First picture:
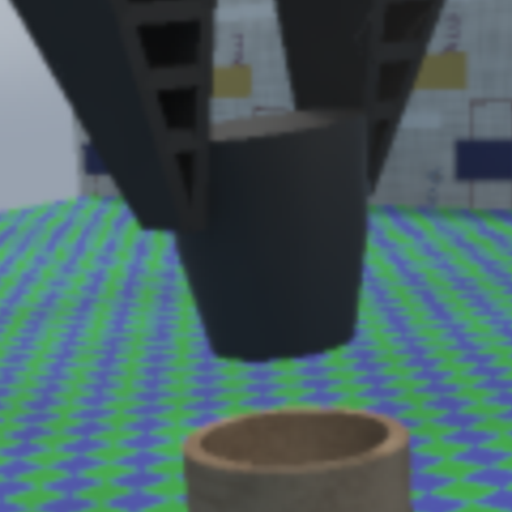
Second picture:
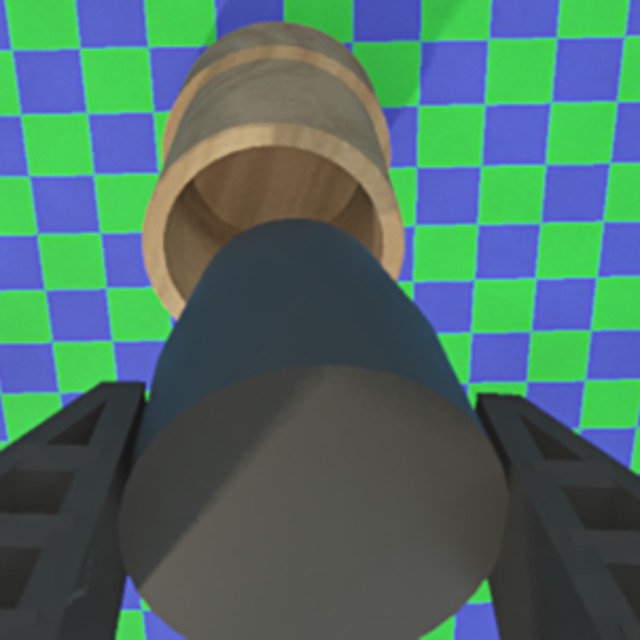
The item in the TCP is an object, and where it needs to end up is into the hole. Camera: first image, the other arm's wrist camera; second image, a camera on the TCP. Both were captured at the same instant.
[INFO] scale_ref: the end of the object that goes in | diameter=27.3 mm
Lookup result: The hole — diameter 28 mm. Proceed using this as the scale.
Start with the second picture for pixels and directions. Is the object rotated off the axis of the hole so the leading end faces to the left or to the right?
Left
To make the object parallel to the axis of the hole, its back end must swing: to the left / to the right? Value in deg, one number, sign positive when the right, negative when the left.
-3
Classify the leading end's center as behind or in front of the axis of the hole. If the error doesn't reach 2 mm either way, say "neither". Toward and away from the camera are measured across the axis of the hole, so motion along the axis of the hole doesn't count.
neither
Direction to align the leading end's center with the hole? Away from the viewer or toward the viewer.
Away
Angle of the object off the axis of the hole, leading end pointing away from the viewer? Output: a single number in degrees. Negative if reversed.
-1
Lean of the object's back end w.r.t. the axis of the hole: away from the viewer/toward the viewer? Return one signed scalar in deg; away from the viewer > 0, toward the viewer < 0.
1
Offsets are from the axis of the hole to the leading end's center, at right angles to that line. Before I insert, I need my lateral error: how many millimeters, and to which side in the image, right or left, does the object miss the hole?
2.2 mm, right
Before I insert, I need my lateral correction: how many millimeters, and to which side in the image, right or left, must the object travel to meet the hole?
2.2 mm, left
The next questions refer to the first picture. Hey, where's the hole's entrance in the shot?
x=294, y=436
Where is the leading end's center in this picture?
x=282, y=341
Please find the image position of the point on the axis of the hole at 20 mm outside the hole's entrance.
x=286, y=303
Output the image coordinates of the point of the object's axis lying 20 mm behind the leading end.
x=267, y=203
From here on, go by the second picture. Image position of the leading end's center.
x=292, y=303
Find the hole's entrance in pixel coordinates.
x=273, y=248
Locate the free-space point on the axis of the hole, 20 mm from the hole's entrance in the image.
x=270, y=338
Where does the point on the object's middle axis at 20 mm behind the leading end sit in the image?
x=305, y=429
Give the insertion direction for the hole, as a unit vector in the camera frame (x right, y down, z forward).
[-0.01, -0.33, 0.94]
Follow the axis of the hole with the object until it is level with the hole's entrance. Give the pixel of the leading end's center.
x=291, y=241
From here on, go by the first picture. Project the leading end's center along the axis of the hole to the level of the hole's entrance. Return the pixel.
x=288, y=441
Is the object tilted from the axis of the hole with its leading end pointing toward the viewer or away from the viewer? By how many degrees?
2° away
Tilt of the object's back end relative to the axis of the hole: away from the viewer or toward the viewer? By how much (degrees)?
2° toward
